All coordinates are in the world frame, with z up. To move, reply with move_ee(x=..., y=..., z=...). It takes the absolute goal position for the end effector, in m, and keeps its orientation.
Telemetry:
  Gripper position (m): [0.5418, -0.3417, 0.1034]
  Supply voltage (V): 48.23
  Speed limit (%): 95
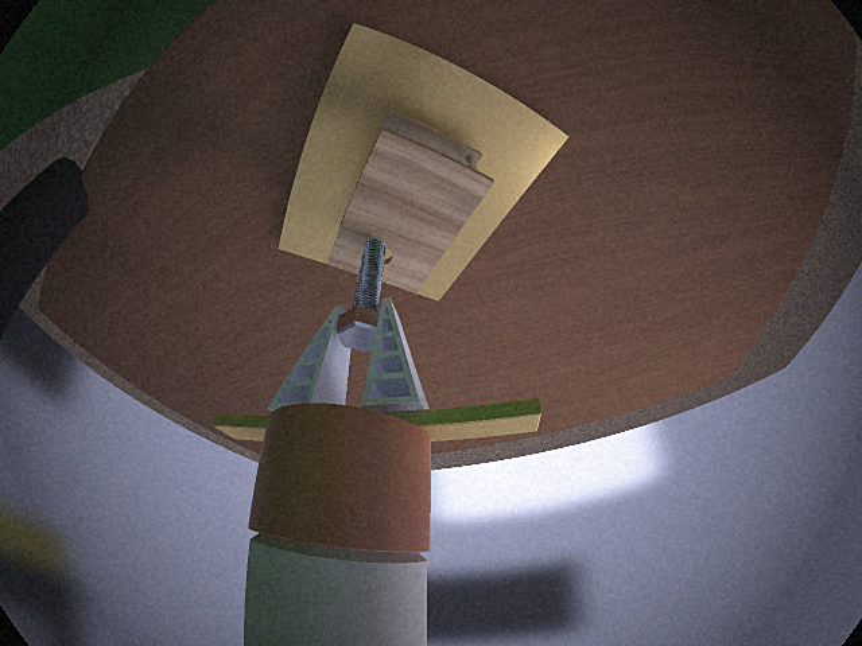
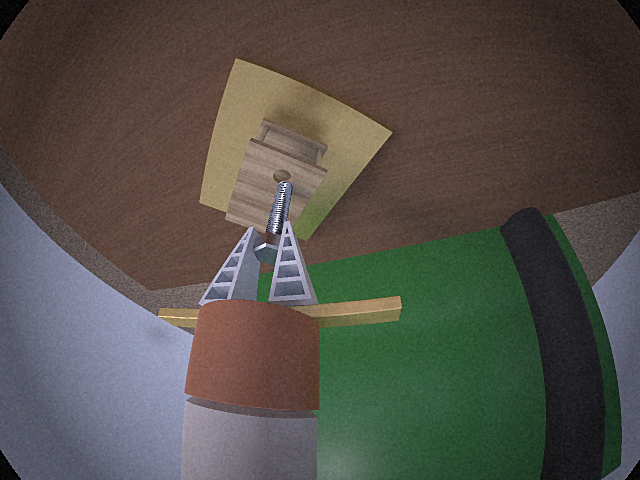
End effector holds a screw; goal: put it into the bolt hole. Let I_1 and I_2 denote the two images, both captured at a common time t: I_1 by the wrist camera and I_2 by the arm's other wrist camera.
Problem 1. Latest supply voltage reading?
48.23 V

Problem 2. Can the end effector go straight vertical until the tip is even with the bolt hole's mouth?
move_ee(x=0.5418, y=-0.3417, z=0.1019)
